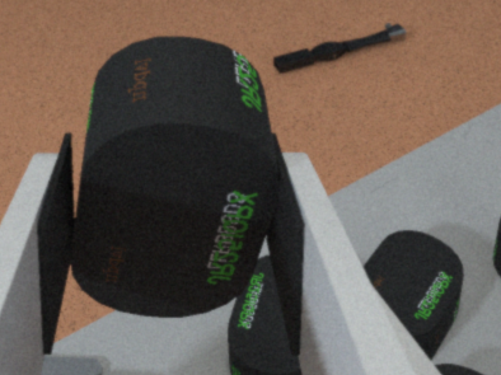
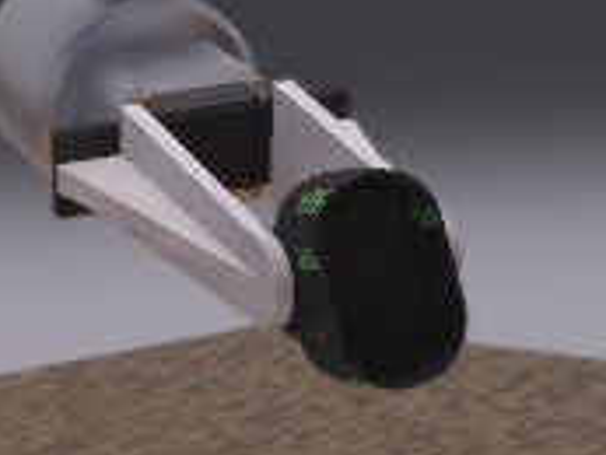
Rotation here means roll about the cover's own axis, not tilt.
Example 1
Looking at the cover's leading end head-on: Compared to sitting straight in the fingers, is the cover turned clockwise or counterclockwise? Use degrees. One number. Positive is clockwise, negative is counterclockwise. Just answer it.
-9
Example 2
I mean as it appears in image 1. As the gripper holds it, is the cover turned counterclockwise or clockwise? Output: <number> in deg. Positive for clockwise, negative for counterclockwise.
9
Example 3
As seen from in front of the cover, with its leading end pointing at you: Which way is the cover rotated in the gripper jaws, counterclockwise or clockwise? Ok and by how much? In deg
counterclockwise, 9 degrees
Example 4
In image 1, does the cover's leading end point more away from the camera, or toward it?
away
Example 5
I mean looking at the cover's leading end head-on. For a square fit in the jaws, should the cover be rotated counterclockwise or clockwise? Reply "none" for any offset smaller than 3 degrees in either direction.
clockwise
